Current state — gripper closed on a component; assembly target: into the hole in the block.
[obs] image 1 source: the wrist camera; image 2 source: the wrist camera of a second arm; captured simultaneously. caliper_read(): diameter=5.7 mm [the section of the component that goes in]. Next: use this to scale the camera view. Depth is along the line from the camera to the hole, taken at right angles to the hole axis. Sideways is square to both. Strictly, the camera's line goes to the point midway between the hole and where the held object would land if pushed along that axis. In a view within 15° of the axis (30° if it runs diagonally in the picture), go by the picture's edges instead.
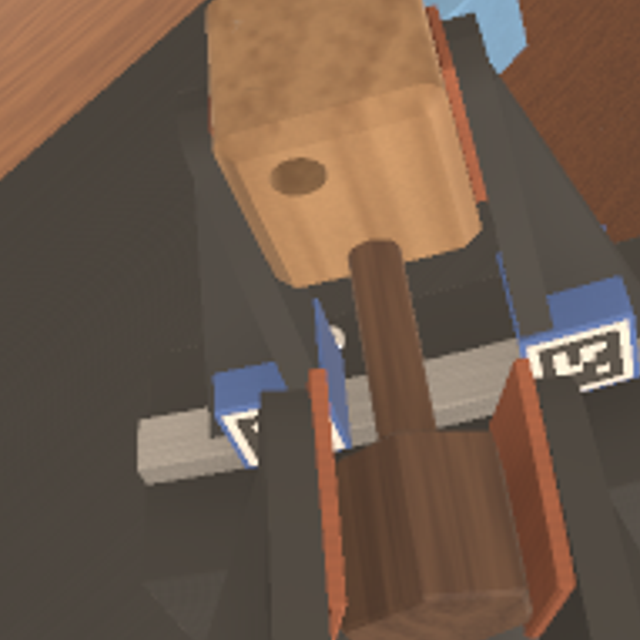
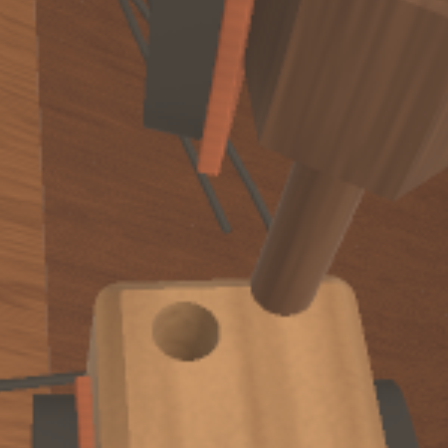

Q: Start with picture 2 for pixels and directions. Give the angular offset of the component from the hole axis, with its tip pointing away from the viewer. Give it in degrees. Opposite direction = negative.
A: 1
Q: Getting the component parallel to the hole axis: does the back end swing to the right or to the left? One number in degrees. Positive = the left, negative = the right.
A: 1
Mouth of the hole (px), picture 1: [298, 177]
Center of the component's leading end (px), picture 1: [374, 255]
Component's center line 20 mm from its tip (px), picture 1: [404, 421]
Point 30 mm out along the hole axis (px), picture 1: [325, 414]
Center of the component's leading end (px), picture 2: [282, 287]
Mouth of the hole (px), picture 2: [186, 331]
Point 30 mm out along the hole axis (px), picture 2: [239, 122]
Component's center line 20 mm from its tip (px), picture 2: [342, 140]
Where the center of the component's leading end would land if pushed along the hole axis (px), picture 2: [258, 349]
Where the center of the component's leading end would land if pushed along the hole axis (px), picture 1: [361, 175]
